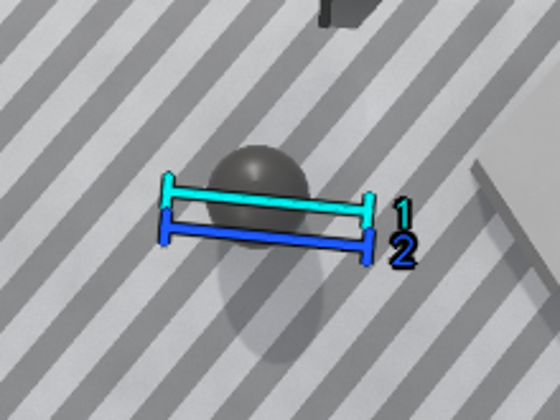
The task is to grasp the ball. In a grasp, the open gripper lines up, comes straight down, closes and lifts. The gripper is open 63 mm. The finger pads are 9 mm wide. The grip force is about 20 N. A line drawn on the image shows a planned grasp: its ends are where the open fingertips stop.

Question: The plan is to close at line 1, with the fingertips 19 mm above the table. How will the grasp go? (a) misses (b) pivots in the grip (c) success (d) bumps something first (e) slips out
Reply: c
